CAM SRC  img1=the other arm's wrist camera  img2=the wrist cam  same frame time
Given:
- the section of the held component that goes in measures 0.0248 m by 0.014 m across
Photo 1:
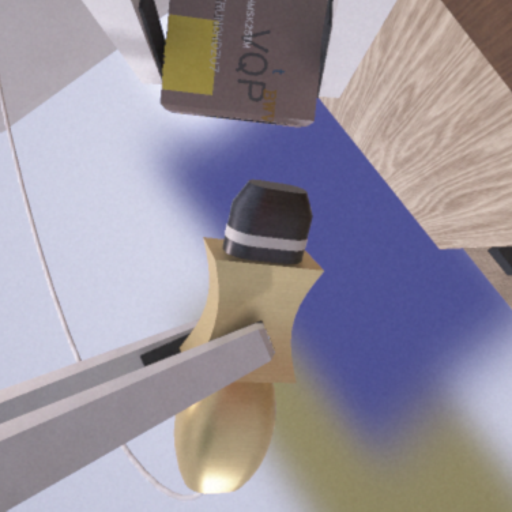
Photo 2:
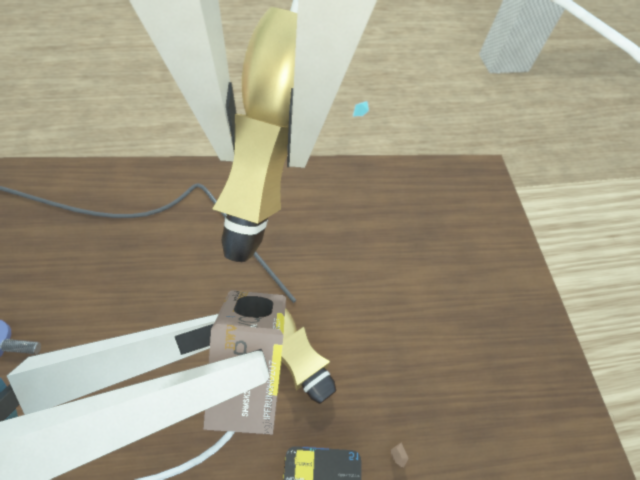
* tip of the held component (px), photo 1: (278, 186)
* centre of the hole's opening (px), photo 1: (244, 120)
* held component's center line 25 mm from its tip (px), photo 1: (260, 265)
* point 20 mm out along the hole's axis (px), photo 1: (237, 185)
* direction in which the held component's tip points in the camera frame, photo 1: [0.23, -0.96, -0.18]
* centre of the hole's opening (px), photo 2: (254, 306)
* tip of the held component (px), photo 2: (239, 255)
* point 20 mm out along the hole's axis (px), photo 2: (258, 259)
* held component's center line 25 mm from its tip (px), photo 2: (251, 200)
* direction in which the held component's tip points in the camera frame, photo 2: [-0.26, 0.93, 0.27]
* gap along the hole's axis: 18 mm
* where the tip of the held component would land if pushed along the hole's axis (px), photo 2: (235, 295)
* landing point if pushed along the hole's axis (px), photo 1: (284, 123)

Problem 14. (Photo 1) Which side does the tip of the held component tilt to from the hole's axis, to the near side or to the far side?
near side

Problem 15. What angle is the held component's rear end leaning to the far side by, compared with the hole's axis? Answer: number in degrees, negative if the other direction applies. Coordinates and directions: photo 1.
8

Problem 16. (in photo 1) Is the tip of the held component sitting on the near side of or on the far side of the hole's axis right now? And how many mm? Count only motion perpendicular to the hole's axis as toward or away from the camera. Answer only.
8 mm to the near side

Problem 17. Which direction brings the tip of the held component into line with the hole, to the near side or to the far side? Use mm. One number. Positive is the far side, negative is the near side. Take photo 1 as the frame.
8

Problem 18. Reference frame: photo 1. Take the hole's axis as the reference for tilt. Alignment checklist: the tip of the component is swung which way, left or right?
right

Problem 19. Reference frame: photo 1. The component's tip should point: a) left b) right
a

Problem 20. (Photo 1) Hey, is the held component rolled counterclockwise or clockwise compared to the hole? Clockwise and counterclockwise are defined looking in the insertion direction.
clockwise

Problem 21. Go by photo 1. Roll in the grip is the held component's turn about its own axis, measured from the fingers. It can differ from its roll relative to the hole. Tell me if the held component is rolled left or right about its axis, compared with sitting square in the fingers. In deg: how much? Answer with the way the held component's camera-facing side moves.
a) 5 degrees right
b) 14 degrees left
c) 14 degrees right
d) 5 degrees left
c

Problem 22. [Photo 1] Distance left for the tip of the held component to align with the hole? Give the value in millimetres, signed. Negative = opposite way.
12

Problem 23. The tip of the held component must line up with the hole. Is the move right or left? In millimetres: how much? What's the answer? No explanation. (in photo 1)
12 mm left
